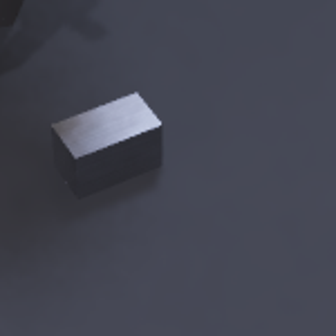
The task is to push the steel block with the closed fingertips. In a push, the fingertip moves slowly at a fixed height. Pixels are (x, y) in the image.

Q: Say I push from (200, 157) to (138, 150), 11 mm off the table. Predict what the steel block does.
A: It slides, and turns counterclockwise by about 25° (seen from above).
